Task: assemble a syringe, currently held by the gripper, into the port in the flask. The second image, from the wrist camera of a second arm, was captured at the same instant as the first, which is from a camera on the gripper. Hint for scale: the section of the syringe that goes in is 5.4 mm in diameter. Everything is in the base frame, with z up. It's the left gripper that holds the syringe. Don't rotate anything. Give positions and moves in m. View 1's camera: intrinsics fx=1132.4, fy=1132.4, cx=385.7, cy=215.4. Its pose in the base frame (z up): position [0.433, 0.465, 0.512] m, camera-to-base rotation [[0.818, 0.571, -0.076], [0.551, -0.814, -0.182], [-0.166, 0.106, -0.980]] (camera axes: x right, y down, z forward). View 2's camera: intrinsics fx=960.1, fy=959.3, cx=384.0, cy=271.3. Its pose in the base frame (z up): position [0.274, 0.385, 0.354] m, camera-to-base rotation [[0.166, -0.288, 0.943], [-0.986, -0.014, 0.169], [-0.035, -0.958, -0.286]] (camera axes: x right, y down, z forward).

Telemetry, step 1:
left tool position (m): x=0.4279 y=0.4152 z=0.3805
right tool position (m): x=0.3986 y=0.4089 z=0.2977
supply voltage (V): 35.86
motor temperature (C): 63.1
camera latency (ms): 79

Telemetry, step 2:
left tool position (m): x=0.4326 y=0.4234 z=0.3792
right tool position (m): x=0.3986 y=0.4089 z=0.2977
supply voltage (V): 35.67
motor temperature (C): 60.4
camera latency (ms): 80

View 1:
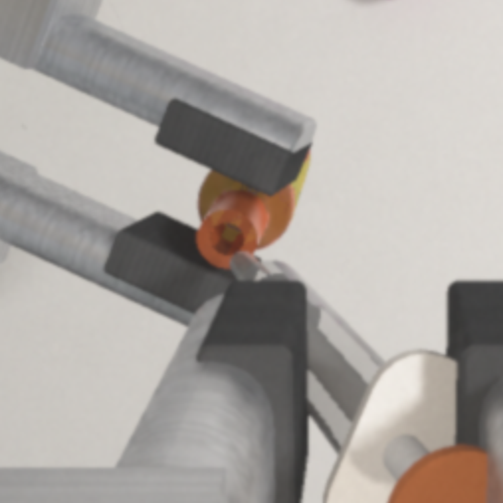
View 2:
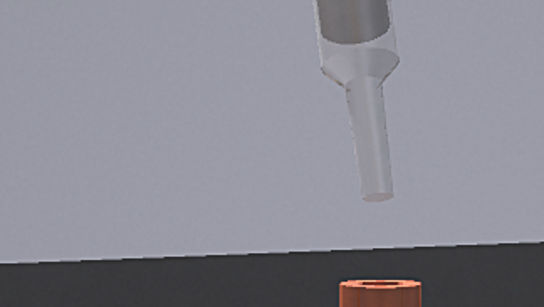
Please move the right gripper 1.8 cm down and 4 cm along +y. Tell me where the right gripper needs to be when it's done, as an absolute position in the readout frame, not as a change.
x=0.3986 y=0.4489 z=0.2797
